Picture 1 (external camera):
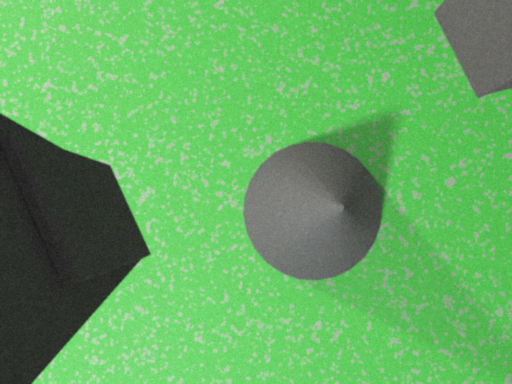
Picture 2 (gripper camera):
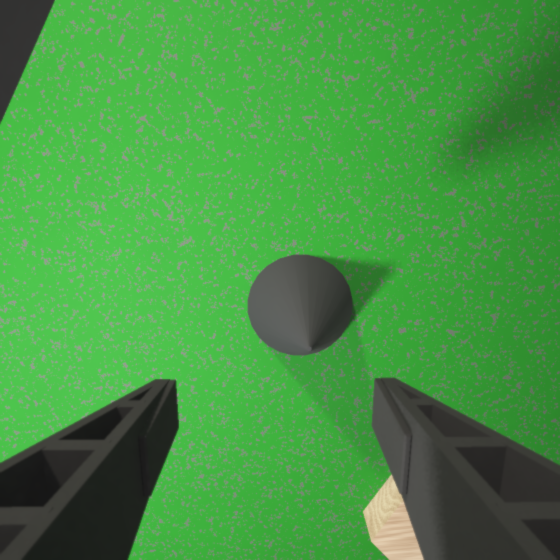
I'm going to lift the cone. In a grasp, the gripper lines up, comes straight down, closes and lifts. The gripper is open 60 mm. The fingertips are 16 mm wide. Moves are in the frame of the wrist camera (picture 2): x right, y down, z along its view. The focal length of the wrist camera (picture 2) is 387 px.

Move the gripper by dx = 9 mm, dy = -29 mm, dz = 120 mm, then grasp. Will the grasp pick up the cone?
No.

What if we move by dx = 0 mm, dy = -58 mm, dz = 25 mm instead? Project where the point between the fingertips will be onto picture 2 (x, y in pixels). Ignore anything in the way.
(276, 225)

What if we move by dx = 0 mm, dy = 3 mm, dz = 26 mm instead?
(276, 388)

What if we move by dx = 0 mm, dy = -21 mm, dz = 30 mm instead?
(275, 324)

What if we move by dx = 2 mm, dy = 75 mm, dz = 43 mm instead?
(281, 548)
